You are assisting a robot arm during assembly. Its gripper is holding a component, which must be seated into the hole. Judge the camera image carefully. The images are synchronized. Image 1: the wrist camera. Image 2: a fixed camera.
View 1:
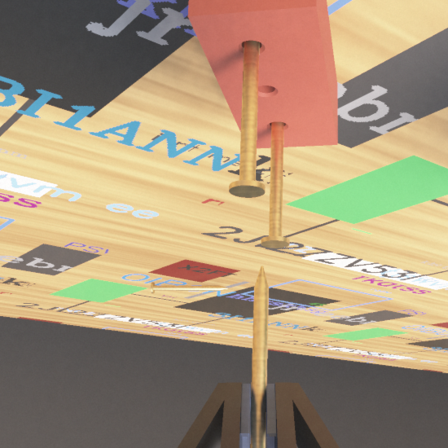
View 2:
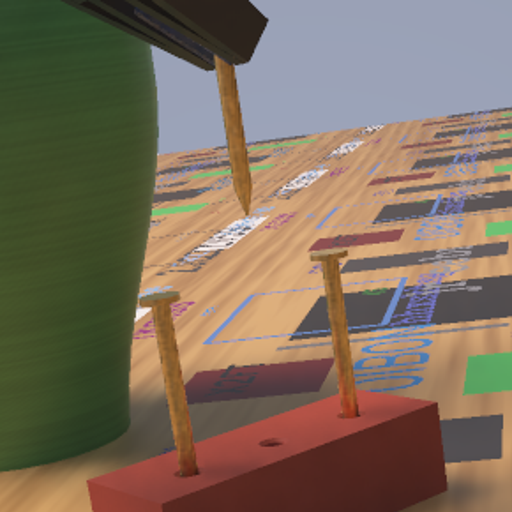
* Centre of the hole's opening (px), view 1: [266, 91]
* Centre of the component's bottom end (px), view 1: [262, 266]
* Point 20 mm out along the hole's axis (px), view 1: [263, 179]
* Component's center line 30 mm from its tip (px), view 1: [258, 417]
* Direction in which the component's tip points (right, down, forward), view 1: [0.03, -0.97, 0.25]
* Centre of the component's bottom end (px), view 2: [247, 215]
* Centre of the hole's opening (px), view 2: [273, 442]
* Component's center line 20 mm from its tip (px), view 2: [228, 89]
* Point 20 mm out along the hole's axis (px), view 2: [256, 327]
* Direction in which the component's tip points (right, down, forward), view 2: [0.14, 0.95, 0.27]
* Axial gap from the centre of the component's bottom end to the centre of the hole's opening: 38.2 mm
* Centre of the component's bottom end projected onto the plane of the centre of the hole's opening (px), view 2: [281, 439]
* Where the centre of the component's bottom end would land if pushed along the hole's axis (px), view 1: [266, 94]

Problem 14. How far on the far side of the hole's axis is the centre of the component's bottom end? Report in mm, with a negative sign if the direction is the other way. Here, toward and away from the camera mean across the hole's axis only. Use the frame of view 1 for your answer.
1.6

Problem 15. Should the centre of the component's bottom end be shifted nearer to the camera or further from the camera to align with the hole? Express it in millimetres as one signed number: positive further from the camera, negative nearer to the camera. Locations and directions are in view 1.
-1.6
